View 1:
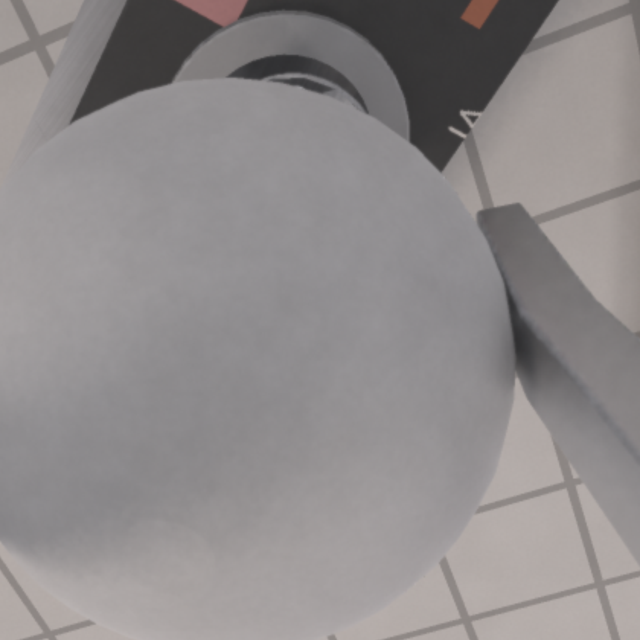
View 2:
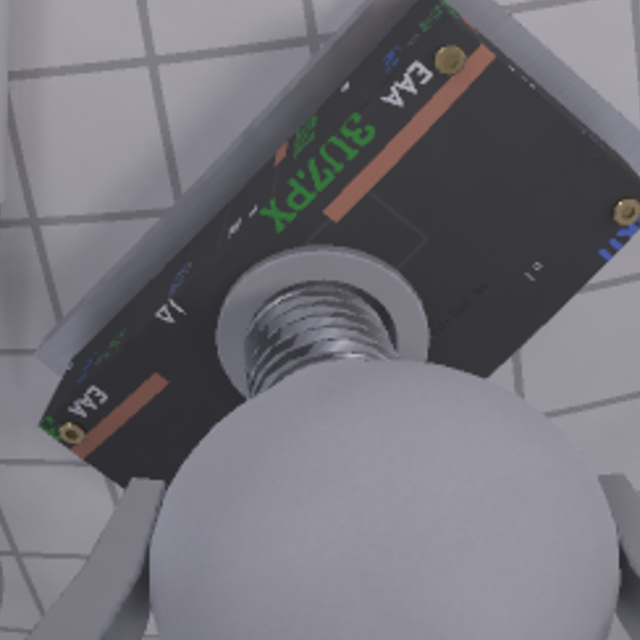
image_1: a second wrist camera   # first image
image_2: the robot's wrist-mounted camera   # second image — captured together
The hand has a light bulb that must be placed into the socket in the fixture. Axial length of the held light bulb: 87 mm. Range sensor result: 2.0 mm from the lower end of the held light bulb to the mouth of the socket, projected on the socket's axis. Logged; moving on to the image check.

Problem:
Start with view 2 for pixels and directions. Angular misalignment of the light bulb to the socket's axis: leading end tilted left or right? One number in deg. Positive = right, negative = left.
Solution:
-9

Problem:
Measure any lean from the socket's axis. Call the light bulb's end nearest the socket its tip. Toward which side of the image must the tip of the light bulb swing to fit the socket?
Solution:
Right

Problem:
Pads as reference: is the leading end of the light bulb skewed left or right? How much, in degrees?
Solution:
left, 9°

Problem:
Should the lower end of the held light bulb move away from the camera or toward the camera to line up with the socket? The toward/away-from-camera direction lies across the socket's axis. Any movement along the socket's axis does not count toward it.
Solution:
away

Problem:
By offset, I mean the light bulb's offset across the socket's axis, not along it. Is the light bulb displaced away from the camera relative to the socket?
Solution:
No
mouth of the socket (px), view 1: [284, 143]
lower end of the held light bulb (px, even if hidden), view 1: [295, 152]
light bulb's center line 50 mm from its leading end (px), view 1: [241, 319]
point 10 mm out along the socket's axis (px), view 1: [286, 166]
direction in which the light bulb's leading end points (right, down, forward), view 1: [0.17, -0.53, 0.83]
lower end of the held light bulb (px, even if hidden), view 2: [314, 344]
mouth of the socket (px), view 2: [322, 344]
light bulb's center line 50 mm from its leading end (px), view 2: [369, 527]
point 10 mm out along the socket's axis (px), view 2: [321, 373]
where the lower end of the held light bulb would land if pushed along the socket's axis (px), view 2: [314, 339]
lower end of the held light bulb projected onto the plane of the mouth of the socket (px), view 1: [294, 148]
